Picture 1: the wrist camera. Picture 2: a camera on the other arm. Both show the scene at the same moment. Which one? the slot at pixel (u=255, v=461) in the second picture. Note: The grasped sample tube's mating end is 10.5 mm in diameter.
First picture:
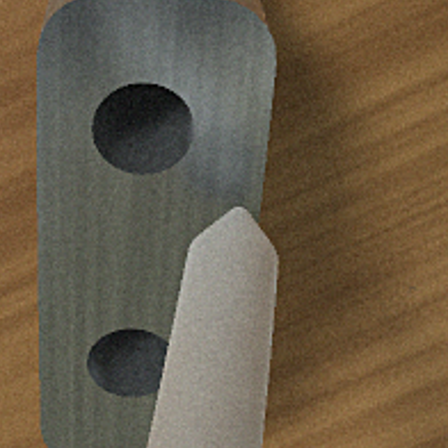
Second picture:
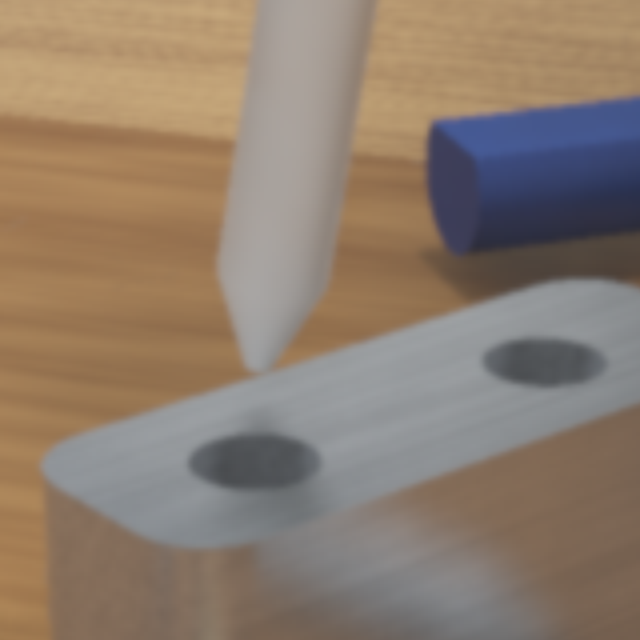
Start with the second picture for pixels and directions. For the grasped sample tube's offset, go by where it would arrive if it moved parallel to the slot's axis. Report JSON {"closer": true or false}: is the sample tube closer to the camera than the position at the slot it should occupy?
{"closer": false}
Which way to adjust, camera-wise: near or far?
Near.
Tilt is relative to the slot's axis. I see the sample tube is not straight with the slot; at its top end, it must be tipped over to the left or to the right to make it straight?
It must be tipped to the left.
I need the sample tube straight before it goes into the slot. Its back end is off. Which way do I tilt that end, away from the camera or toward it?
Away from the camera.
